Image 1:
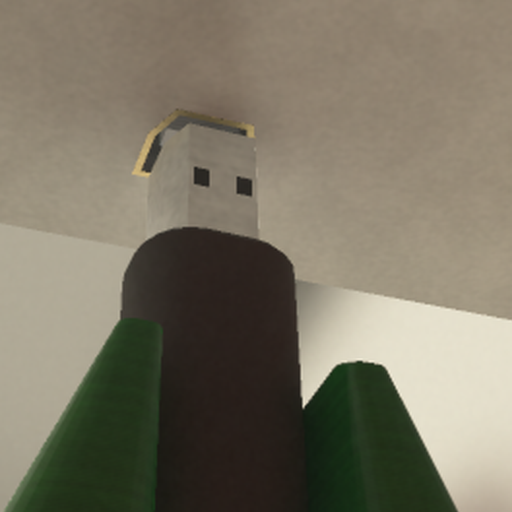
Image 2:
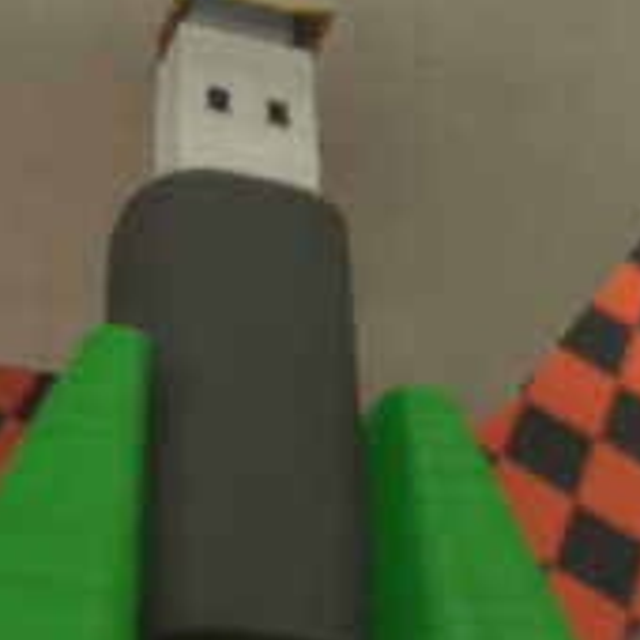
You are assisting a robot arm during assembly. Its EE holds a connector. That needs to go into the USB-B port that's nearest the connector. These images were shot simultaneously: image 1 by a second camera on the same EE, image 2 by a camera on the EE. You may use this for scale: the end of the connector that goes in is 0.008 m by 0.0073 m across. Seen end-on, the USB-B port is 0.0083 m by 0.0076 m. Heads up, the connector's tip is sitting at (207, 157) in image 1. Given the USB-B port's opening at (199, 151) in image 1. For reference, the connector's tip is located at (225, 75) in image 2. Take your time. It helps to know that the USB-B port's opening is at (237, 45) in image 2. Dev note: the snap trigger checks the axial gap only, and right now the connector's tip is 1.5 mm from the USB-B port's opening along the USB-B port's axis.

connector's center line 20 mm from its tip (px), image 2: (229, 356)
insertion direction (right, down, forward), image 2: [-0.01, -0.75, 0.66]
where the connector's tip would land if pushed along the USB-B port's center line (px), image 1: (207, 144)
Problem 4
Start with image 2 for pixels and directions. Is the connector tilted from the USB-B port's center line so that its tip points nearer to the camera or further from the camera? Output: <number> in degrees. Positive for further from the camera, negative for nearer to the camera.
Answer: 0
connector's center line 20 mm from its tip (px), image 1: (208, 362)
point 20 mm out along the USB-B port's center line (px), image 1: (199, 352)
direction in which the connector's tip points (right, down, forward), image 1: [-0.01, -0.75, 0.66]
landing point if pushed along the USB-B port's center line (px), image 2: (225, 56)
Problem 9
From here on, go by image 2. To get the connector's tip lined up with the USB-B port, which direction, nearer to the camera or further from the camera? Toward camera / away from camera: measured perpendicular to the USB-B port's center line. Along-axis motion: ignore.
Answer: nearer
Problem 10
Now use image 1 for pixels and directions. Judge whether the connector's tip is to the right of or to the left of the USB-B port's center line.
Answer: right
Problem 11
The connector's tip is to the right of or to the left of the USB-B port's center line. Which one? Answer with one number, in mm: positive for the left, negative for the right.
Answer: -1
